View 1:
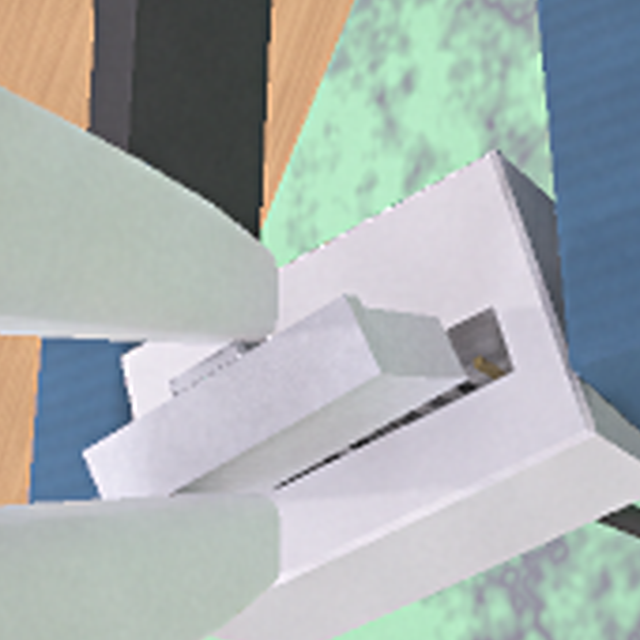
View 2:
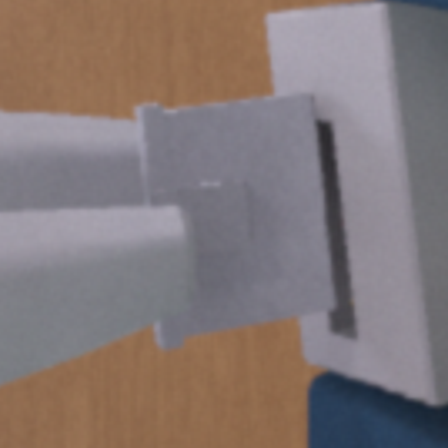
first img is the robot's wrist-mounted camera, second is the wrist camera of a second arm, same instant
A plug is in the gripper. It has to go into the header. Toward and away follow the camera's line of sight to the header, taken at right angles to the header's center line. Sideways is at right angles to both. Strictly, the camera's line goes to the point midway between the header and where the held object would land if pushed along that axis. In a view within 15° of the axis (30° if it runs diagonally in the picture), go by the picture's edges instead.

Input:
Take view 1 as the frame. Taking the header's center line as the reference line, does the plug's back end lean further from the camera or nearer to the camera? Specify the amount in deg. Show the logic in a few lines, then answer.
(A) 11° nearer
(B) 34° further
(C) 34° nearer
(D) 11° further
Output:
Leading end at [338, 413]
10 mm back along its center line: [273, 414]
If it were straight, that would be at [263, 376]
The difference has a component of 22.7 px nearer to the camera
At about 11.74 px/mm, that's 22.7 / 11.74 = 1.9 mm
Its back end leans asin(1.9 / 10) = 11° that way, so its leading end points further from the camera
Answer: A
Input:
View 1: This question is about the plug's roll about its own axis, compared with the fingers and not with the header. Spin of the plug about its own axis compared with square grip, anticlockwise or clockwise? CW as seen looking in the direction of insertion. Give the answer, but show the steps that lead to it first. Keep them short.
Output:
Across its leading end, its midline runs from [324, 383] to [352, 444]
Square in the fingers, that would run from [338, 379] to [338, 448]
So it's rolled about 26° anticlockwise
Answer: Anticlockwise
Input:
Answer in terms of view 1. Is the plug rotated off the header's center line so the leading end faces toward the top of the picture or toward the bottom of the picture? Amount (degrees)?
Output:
Up, 11°
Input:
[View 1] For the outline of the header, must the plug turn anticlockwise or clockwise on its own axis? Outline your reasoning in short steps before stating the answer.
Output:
Across its leading end, its midline runs from [324, 383] to [352, 444]
Matched to the header, that would run from [325, 382] to [351, 445]
So it's rolled about 2° anticlockwise
Answer: Clockwise
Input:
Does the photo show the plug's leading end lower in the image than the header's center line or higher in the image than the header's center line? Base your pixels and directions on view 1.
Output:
Lower
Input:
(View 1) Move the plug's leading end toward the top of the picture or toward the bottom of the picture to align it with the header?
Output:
Up
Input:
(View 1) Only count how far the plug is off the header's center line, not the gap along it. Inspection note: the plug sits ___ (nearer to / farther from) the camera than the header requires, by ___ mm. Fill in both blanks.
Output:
Farther from, 2.1 mm
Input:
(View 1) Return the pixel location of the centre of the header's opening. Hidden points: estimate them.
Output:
[380, 400]
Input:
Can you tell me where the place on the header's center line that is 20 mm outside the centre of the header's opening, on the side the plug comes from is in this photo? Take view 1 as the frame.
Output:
[225, 318]
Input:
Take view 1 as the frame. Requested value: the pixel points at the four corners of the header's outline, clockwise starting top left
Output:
[256, 427], [493, 305], [515, 371], [273, 490]
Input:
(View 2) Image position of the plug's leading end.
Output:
[319, 197]
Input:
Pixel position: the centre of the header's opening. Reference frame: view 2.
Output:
[331, 227]
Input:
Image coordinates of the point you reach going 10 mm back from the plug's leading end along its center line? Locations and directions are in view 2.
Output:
[218, 213]
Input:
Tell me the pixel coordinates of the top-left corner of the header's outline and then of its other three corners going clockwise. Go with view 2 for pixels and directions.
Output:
[305, 119], [332, 120], [358, 341], [330, 332]
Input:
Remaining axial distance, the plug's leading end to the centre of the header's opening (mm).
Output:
1.0 mm
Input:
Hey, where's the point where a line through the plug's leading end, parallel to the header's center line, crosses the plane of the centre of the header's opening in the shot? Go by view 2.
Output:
[327, 195]
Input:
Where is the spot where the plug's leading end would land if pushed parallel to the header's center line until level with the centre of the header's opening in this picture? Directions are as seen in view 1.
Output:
[345, 417]
